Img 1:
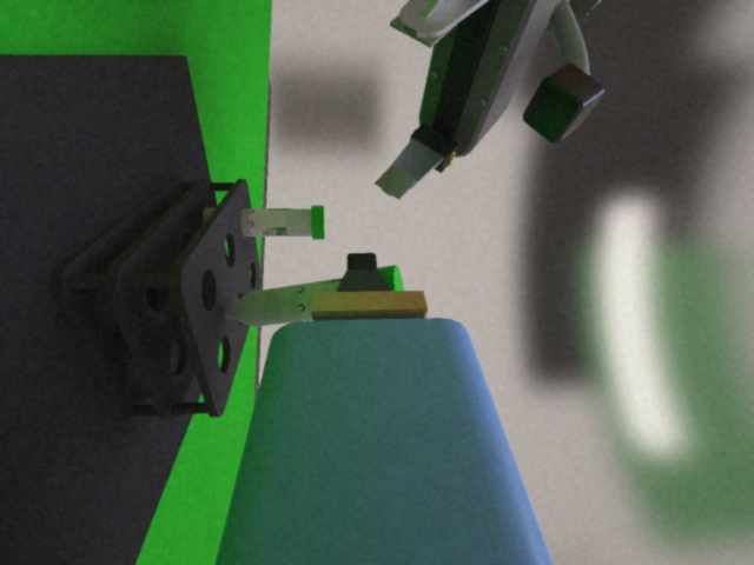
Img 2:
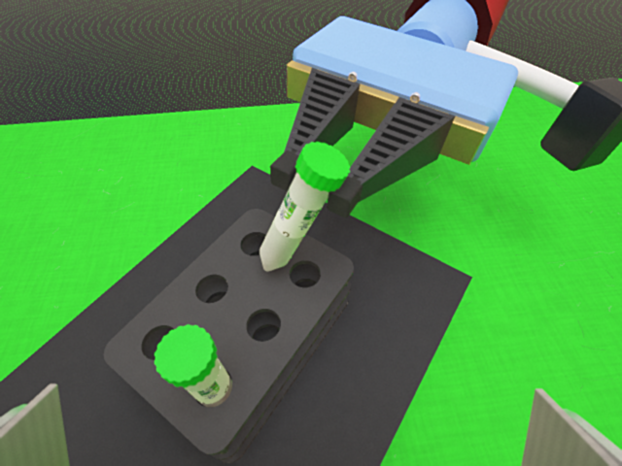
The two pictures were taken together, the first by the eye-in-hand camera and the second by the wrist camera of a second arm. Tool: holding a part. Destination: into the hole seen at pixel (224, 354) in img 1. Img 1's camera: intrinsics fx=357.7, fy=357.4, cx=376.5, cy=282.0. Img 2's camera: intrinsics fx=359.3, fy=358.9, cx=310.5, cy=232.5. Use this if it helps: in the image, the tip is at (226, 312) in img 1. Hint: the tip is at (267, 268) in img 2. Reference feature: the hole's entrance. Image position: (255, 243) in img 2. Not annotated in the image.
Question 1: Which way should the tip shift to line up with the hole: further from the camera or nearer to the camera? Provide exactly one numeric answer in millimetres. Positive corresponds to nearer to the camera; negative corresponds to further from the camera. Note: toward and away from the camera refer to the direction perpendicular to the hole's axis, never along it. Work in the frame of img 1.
-3.4
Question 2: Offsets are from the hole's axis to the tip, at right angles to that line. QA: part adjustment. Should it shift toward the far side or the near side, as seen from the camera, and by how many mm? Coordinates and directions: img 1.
Far side, 3.4 mm
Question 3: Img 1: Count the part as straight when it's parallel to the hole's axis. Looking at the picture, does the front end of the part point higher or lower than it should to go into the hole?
lower
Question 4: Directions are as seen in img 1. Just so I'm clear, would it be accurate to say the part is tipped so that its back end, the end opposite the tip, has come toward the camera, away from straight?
Yes
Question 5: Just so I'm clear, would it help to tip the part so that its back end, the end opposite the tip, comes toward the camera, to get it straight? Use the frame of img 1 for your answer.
No
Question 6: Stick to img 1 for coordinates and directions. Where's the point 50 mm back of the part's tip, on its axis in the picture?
(326, 299)
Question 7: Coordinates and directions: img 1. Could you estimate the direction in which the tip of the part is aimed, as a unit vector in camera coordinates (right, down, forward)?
[-0.96, 0.14, 0.24]
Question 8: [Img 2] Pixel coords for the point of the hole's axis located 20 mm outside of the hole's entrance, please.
(250, 222)
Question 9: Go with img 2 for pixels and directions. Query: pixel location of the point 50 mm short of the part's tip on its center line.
(298, 211)
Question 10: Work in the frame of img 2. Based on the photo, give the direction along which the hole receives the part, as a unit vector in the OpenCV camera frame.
[0.01, 0.60, 0.80]
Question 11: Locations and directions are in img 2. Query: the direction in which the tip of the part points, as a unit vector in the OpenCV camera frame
[-0.37, 0.58, 0.73]
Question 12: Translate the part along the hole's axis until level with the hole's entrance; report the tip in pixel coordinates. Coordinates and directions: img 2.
(267, 269)
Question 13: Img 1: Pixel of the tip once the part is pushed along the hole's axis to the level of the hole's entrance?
(223, 312)
